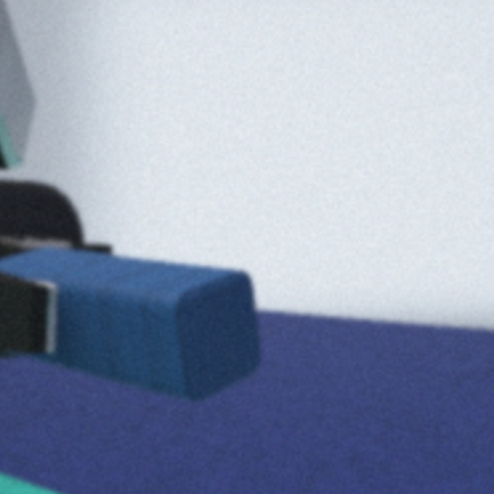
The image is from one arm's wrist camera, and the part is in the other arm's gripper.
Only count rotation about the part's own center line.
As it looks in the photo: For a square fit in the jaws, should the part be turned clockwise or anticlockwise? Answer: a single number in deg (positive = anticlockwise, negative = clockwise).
-13
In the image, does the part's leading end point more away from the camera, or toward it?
toward
